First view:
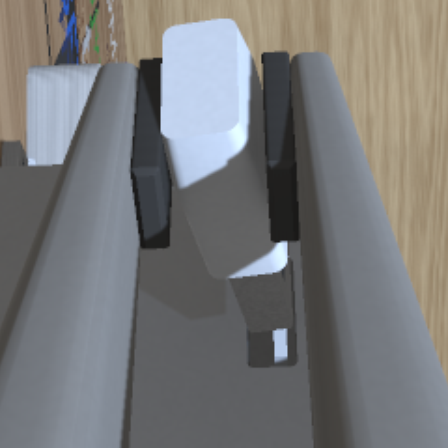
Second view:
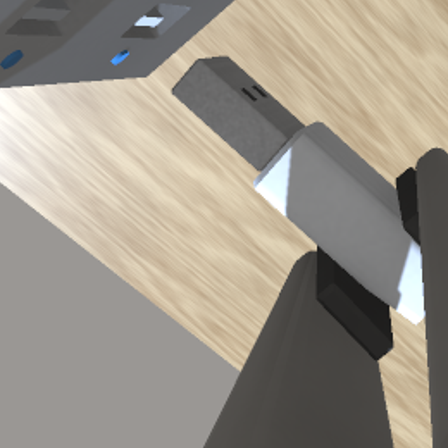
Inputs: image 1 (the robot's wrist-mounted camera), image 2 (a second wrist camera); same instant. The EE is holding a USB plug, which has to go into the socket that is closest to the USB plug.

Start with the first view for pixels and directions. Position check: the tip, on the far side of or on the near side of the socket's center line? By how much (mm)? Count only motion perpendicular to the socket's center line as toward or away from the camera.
0 mm
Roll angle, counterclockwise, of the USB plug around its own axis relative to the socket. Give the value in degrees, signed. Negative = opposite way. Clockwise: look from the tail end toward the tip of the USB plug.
1
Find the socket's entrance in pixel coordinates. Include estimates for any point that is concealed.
(270, 311)
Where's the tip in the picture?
(269, 278)
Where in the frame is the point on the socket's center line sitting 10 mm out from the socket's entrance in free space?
(268, 262)
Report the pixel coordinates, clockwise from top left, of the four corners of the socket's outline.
(245, 259), (292, 257), (297, 366), (247, 368)
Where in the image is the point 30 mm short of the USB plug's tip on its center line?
(207, 100)
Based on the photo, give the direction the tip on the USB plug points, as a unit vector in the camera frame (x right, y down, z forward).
[0.18, 0.67, 0.72]
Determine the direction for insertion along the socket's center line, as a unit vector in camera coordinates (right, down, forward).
[0.03, 0.67, 0.75]
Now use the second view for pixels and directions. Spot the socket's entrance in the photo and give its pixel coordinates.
(157, 21)
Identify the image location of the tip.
(198, 72)
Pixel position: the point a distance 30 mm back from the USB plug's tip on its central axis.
(416, 267)
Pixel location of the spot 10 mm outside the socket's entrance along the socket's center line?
(220, 97)
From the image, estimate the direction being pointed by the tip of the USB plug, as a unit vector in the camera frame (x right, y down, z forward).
[-0.74, -0.67, -0.02]
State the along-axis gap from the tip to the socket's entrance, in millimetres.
7 mm
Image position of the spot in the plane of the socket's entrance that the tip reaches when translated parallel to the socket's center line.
(157, 22)
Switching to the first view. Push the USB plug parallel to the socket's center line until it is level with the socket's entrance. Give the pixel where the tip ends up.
(271, 310)
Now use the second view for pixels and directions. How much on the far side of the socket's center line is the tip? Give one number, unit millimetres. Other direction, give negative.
0
